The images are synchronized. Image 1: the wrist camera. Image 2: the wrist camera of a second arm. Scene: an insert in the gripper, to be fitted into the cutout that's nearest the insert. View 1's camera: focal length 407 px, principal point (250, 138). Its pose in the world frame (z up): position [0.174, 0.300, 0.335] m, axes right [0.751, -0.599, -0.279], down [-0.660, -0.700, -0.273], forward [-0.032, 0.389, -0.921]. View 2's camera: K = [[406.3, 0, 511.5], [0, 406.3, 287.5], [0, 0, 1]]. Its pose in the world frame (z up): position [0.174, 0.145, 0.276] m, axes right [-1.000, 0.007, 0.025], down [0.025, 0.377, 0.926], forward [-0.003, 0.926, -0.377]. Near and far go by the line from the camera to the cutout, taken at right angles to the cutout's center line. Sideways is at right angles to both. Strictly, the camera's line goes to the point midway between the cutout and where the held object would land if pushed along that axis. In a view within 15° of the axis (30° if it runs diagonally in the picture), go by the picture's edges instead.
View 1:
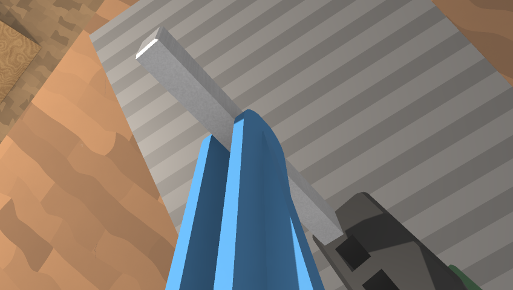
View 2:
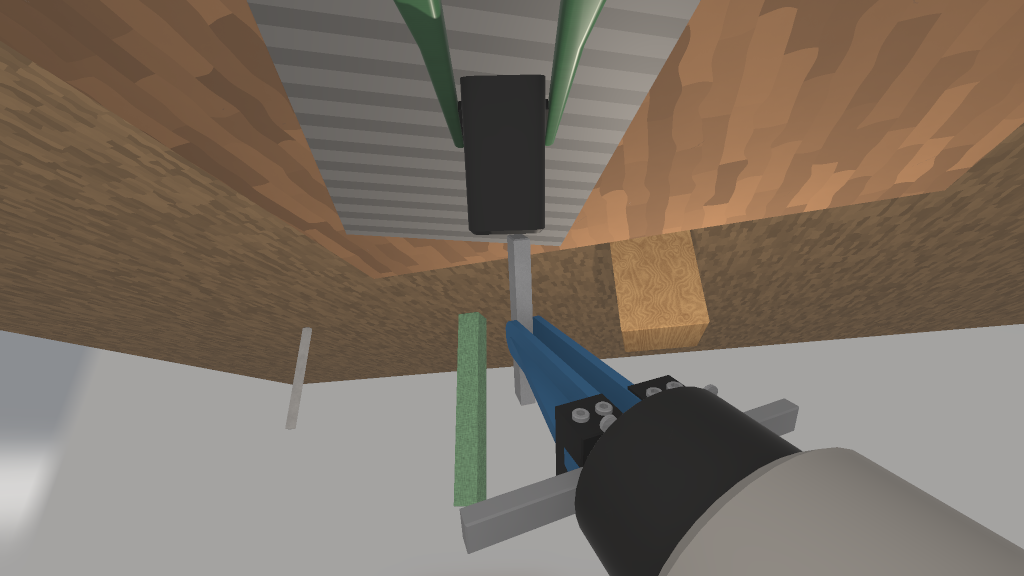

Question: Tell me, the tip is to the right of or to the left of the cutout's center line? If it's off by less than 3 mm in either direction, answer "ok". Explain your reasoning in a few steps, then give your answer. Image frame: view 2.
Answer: Tip at (518, 236), cutout at (517, 219)
Gap along the axis ≈ 9.4 mm
Pushed straight in, it lands at (517, 216)
Its miss has a component of 0.1 px to the right
Scale that way ≈ 2.14 px/mm
Offset = 0.1 / 2.14 = 0.0 mm
=> ok
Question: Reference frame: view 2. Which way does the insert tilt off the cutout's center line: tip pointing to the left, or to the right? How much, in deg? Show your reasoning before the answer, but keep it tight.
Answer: Tip at (518, 236)
50 mm back along its center line: (522, 330)
If it were straight, that would be at (519, 330)
The difference has a component of 2.3 px to the right
At about 1.92 px/mm, that's 2.3 / 1.92 = 1.2 mm
Its tail end leans asin(1.2 / 50) = 1° that way, so its tip points to the left
=> left, 1°
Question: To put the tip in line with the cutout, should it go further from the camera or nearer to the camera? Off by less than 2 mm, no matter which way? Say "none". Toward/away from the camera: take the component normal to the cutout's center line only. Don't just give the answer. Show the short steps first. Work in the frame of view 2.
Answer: View 2: tip at (518, 236), cutout at (517, 219)
View 1: tip at (330, 228), cutout at (352, 252)
Let g be the gap along the axis, d the offset away from view 2's camera, and s the offset to the right in view 2
s ≈ 0.0 mm
In view 2 it looks 8.2 mm out along the axis: 0.99 g - 0.16 d = 8.2
In view 1 it looks 11.2 mm out along the axis: 0.69 g + 0.73 d + 0.01 s = 11.2
Solving: g = 9.3 mm, d = 6.5 mm
=> nearer
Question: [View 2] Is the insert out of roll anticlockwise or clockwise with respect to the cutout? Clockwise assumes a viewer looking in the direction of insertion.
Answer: clockwise
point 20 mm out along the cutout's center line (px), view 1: (323, 220)
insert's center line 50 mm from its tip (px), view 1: (245, 140)
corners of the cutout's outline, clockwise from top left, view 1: (334, 249), (352, 234), (371, 256), (352, 272)
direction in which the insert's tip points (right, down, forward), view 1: [0.62, 0.65, 0.44]
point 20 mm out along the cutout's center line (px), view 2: (518, 261)
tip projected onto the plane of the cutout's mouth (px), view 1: (343, 242)
